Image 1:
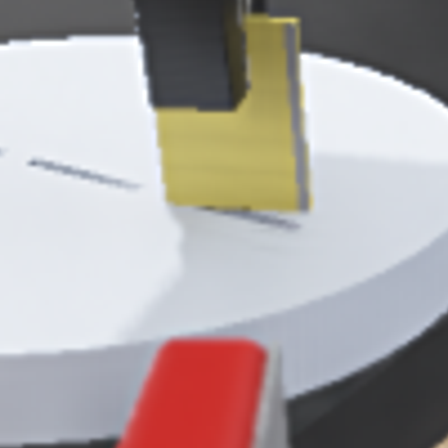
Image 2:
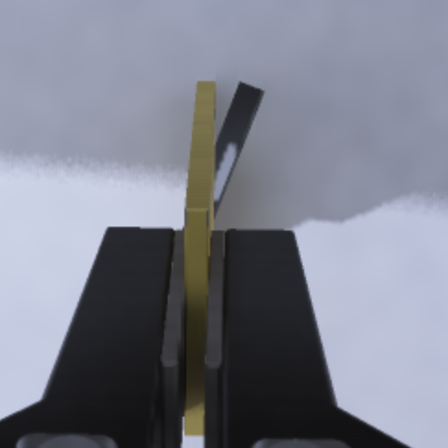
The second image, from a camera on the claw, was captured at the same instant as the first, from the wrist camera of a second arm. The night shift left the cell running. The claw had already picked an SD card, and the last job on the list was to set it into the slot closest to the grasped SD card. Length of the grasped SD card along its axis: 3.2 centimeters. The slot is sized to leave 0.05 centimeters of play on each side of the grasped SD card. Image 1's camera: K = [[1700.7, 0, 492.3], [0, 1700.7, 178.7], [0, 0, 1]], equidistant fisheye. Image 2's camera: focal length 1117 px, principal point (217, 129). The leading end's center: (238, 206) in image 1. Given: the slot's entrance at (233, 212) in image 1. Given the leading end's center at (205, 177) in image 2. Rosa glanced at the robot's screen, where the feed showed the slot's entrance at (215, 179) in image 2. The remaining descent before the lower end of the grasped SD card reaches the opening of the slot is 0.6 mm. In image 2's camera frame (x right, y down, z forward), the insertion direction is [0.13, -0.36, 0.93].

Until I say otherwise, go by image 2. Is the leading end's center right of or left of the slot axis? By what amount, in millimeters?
Left, 1 mm
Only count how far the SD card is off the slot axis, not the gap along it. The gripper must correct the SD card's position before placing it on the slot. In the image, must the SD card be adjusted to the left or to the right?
To the right
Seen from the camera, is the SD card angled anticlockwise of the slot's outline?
Yes
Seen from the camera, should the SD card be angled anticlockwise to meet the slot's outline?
No
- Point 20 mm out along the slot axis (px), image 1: (229, 90)
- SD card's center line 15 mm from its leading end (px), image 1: (229, 120)
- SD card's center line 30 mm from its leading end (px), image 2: (196, 316)
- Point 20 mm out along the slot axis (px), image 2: (189, 259)
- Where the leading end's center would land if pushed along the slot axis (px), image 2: (206, 175)
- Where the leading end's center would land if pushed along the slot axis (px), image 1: (238, 209)
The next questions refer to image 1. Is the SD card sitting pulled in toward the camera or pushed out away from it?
Pushed out away from the camera, 1 mm.
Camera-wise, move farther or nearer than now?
Nearer
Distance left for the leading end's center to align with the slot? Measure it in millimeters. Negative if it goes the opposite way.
1
